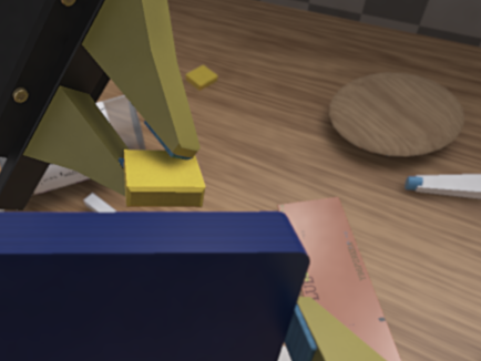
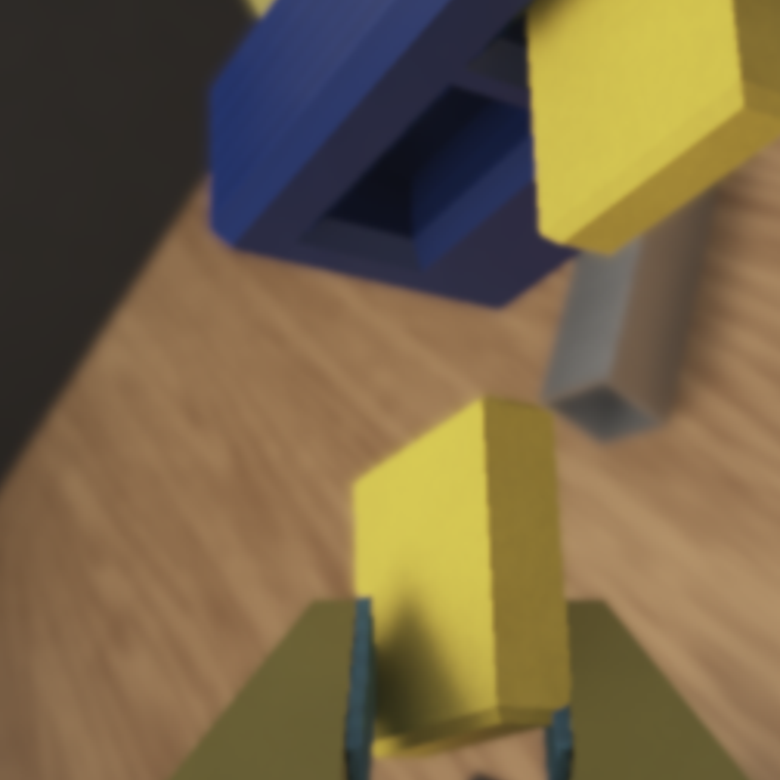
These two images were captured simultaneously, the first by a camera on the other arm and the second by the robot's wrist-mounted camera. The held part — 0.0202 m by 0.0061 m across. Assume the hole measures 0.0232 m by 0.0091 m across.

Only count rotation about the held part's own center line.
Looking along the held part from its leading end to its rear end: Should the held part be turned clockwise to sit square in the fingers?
Yes
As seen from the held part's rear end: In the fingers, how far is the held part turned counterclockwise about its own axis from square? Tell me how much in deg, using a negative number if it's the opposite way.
-30.3
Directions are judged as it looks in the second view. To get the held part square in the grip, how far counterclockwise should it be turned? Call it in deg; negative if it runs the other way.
+30.3
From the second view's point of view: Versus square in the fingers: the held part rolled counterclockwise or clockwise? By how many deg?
Clockwise, 30.3 deg
